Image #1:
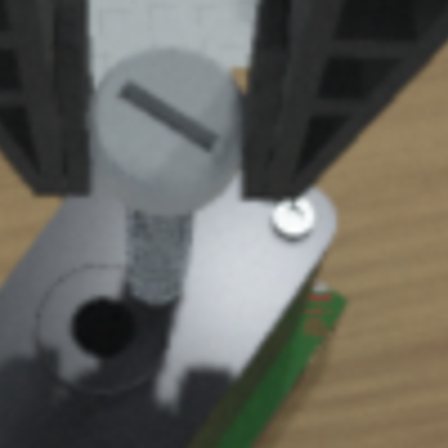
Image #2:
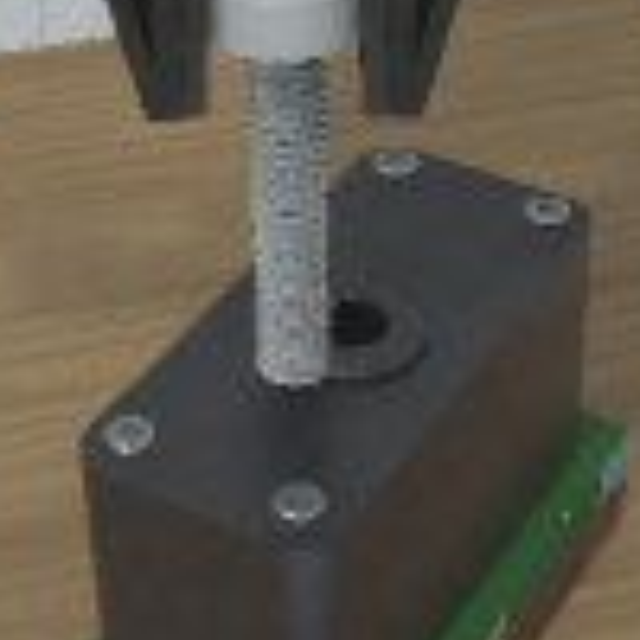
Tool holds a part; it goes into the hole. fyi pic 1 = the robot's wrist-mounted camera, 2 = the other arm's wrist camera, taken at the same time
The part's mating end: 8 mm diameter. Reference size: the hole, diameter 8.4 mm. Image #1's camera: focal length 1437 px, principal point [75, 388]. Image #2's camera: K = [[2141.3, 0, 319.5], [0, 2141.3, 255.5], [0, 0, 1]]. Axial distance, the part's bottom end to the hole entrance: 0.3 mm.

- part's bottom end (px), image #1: [156, 274]
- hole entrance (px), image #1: [103, 327]
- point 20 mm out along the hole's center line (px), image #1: [101, 269]
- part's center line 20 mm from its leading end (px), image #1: [160, 219]
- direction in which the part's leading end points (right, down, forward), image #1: [0.03, 0.23, 0.97]
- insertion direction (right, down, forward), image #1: [0.02, 0.29, 0.96]
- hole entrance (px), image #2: [352, 323]
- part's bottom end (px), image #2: [295, 365]
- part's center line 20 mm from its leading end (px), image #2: [290, 210]
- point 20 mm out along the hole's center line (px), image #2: [350, 176]
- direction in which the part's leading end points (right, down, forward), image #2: [0.02, 0.83, 0.56]
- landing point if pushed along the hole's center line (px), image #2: [295, 367]
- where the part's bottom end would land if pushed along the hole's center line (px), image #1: [156, 275]
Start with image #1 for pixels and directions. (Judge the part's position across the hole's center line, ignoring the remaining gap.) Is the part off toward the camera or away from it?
away
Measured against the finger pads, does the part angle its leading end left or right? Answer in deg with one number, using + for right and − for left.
-1
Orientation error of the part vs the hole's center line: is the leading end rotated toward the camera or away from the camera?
away
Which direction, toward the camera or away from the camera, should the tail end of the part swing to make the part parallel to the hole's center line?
away
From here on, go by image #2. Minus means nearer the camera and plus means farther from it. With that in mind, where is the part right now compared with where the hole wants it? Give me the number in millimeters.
-7.3 mm
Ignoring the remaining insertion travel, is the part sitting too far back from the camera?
No.
